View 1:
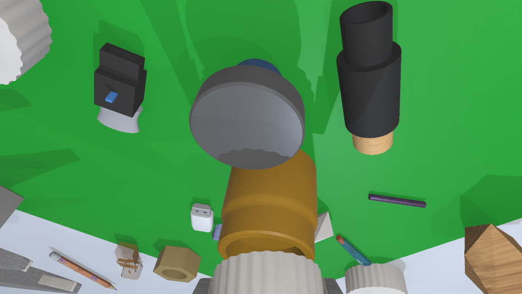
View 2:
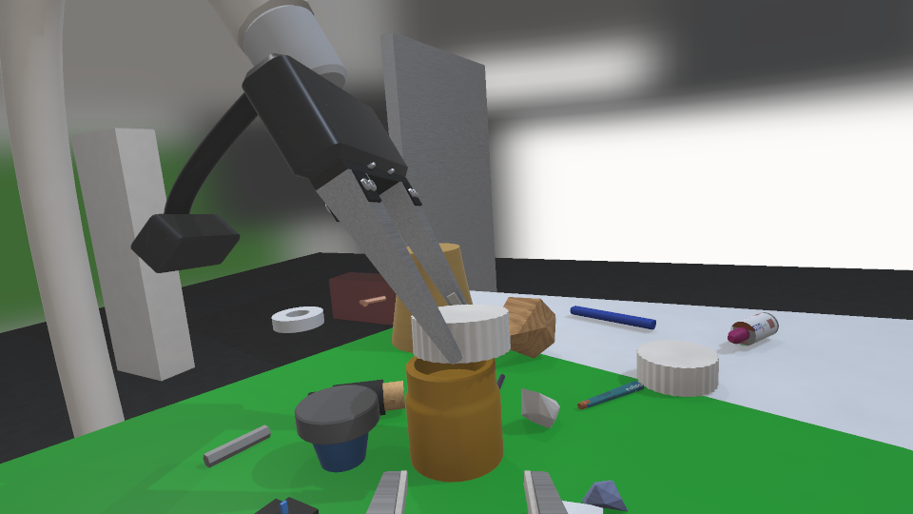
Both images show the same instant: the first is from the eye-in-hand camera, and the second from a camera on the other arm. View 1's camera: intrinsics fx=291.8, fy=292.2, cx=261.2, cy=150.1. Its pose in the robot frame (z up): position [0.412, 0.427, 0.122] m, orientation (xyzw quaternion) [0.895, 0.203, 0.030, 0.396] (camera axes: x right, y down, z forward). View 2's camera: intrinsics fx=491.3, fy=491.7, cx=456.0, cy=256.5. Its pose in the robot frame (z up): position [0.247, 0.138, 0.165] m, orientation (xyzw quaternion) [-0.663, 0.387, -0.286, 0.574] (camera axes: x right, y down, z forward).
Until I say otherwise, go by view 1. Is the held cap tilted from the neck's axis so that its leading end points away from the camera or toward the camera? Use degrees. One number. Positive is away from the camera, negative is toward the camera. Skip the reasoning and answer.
1
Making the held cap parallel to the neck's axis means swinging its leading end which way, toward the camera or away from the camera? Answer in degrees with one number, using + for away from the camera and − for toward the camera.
-1
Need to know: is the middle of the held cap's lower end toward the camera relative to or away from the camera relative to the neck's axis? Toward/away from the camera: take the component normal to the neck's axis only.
Away
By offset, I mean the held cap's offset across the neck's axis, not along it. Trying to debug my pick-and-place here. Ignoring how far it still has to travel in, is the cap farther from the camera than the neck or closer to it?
Farther
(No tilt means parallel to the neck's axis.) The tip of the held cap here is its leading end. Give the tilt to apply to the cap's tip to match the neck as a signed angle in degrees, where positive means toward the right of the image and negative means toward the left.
+6°
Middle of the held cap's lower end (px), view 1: (267, 274)
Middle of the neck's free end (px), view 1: (265, 256)
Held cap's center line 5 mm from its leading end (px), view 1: (267, 284)
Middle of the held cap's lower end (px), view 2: (461, 349)
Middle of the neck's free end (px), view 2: (450, 361)
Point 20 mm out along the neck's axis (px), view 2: (448, 327)
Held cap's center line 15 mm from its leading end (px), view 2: (460, 323)
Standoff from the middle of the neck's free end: 6.5 mm
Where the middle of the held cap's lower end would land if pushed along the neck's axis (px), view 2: (462, 360)
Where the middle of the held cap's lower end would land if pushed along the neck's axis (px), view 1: (268, 262)
